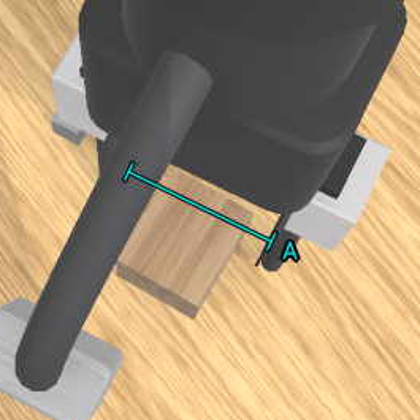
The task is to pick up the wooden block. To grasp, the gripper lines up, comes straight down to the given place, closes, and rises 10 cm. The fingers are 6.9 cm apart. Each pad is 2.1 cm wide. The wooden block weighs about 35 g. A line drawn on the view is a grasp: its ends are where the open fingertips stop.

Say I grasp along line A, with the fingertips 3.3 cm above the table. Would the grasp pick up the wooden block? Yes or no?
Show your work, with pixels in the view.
Open fingertips: (128, 171) and (271, 241)
Way in: clear.
Between the pads: nothing. They close 0.5 cm short of it.
Answer: No
